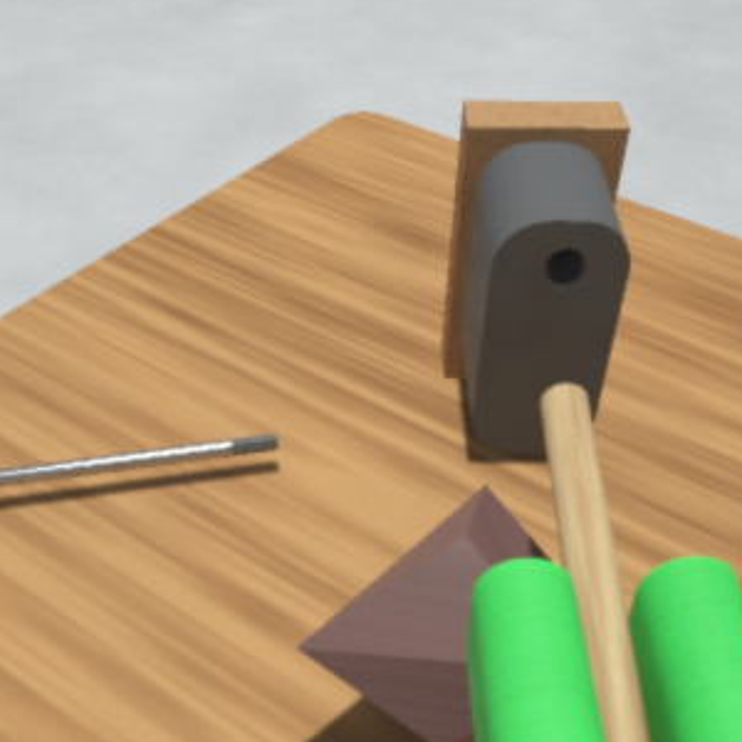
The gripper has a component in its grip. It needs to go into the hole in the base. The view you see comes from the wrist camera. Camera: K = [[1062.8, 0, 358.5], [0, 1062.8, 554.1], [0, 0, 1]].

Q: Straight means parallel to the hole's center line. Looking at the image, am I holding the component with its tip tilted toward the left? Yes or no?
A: No
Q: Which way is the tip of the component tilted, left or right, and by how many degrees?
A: Right, 2.4 degrees
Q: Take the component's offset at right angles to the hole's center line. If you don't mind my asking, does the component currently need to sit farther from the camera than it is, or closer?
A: farther
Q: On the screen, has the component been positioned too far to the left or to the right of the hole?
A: It has been positioned too far to the left.
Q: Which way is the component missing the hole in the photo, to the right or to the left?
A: It's missing it to the left.
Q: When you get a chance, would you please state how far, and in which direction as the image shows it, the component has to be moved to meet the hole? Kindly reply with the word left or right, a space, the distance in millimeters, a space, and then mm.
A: right 5 mm
